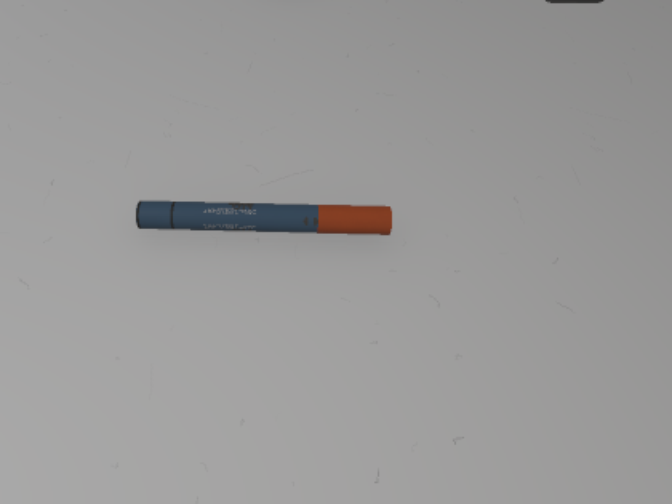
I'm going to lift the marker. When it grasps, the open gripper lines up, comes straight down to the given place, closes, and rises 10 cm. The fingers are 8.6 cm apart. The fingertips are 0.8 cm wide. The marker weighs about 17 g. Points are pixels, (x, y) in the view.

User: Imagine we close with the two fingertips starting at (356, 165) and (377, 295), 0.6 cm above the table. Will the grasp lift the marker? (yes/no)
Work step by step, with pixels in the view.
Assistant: Way in: clear.
The fingers overlap it by 1.0 cm from their tips.
Width at the pads: 1.6 cm
Once gripped, the pads press on it head-on.
Weight: about 17 g
Center of mass: (264, 217), 5.7 cm horizontally from the middle of where it's gripped
The pads can hold that.
Answer: yes
